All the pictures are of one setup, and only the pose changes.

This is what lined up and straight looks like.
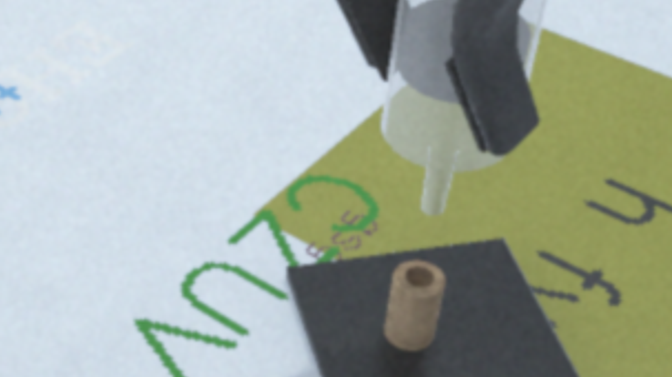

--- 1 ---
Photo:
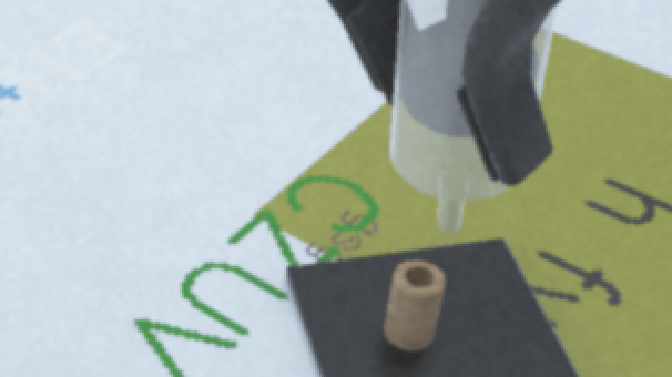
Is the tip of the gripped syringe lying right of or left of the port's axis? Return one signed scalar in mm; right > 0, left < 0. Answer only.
2.7
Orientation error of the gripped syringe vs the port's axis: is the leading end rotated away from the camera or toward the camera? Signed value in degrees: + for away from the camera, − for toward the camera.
6
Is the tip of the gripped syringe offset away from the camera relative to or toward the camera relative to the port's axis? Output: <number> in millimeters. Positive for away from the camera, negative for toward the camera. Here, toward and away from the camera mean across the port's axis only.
-4.1
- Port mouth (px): [419, 276]
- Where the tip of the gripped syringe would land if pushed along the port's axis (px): [433, 298]

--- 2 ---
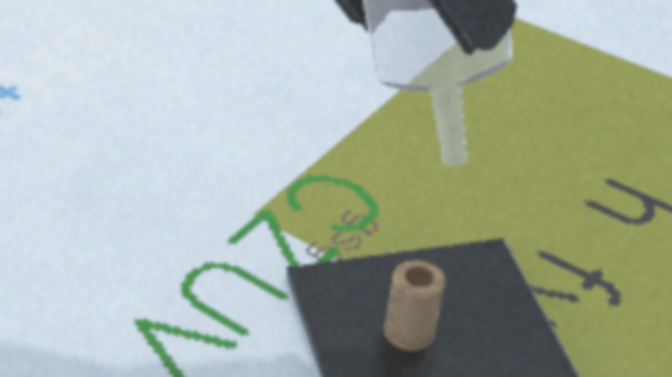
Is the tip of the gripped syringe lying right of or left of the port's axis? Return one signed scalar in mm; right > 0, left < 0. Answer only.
1.9
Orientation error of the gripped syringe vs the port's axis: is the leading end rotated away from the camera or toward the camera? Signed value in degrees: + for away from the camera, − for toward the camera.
-13
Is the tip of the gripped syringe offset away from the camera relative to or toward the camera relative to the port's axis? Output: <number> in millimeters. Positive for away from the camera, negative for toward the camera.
-0.9
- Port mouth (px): [419, 276]
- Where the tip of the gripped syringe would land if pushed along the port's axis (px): [430, 283]

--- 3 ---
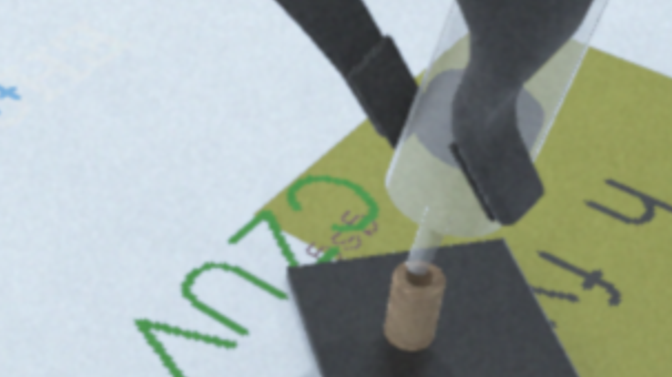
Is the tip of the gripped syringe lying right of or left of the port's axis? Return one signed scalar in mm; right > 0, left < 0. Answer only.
-0.7
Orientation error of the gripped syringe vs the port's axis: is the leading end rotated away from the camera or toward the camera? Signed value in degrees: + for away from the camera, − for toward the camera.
-3
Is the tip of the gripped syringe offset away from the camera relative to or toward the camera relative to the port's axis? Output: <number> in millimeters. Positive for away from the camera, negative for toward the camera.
-1.4
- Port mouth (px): [419, 276]
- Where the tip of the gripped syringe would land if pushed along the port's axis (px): [414, 282]

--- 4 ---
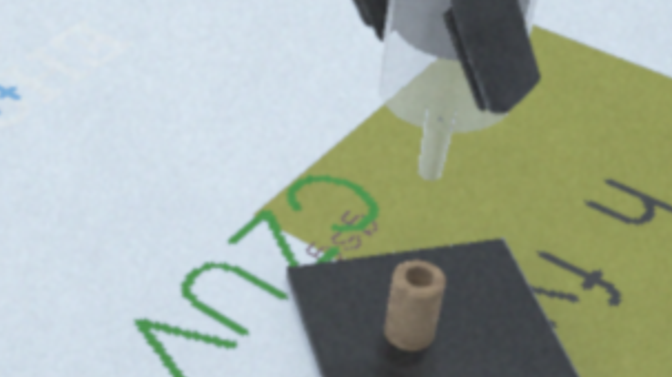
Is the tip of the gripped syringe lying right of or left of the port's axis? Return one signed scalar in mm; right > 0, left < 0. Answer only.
-1.3
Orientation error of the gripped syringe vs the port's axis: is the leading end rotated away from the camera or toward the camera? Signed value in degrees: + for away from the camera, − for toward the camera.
0
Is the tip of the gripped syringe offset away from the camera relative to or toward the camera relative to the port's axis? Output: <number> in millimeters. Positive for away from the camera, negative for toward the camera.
-0.5
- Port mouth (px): [419, 276]
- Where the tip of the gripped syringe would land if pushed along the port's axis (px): [410, 277]

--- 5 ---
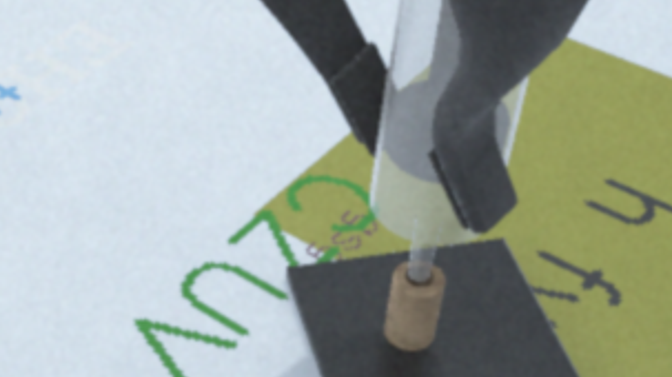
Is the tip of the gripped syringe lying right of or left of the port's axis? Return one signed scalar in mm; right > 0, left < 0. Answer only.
-0.2
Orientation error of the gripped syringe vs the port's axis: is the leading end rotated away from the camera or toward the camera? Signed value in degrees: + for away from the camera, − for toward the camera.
0
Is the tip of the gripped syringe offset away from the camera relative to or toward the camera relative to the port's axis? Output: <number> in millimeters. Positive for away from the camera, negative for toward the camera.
-0.2
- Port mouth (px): [419, 276]
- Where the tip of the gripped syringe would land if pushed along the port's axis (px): [417, 277]

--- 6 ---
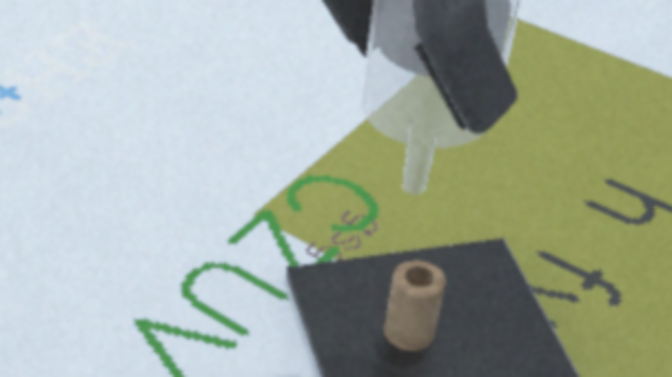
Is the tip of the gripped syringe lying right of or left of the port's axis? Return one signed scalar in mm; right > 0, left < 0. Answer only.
-3.2
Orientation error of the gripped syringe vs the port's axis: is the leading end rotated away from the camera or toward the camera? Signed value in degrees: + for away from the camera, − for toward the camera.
0
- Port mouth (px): [419, 276]
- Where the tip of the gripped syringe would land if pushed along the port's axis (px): [398, 276]
